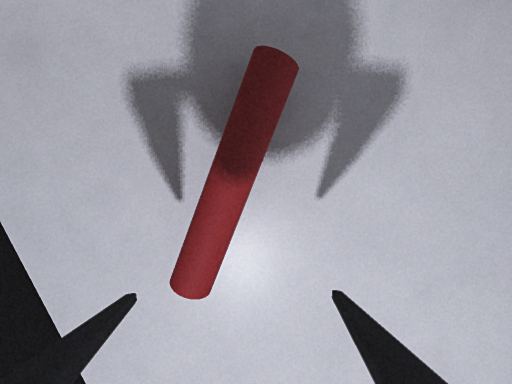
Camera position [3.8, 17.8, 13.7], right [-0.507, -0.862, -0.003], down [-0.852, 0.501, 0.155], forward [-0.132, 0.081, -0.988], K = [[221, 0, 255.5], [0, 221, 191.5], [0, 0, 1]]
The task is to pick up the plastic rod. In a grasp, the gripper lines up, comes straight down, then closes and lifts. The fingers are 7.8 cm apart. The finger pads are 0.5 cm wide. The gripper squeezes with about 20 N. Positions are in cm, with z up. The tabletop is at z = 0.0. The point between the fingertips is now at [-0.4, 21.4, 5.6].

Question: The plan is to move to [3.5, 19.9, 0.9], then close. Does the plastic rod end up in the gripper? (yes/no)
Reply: yes

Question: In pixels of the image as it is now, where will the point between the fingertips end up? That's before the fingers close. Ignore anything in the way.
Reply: [227, 180]

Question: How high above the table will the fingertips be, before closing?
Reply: 0.9 cm

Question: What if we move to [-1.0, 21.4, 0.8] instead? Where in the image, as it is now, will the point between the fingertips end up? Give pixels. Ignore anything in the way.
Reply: [246, 254]

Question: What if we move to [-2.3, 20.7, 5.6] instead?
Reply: [271, 325]

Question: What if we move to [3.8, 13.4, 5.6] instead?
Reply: [367, 90]
